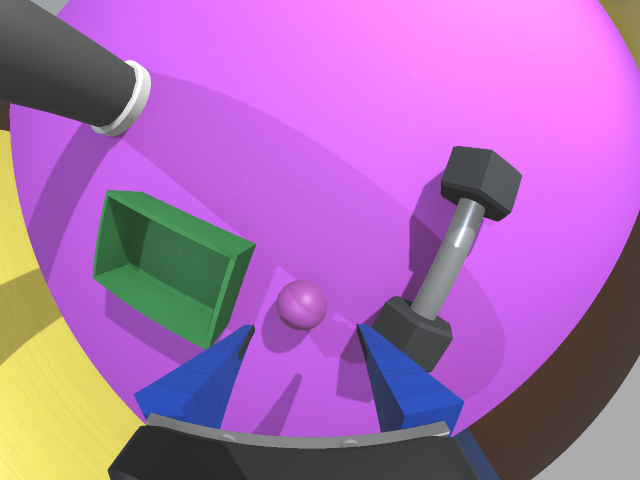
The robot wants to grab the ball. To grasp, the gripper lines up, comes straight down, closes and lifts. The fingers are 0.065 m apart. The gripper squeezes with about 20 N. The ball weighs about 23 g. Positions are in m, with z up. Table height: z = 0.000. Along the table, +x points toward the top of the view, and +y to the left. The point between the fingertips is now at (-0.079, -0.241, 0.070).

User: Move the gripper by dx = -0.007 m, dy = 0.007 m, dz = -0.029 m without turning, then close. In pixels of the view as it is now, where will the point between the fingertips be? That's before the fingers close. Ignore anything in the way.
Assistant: (297, 318)

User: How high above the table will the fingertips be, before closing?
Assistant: 0.041 m

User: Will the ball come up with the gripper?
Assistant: No

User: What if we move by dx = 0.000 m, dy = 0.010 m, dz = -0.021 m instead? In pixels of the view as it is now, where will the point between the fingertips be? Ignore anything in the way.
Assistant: (292, 314)

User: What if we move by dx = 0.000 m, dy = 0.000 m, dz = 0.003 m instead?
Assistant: (304, 330)

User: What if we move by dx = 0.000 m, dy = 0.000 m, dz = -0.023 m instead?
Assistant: (306, 313)
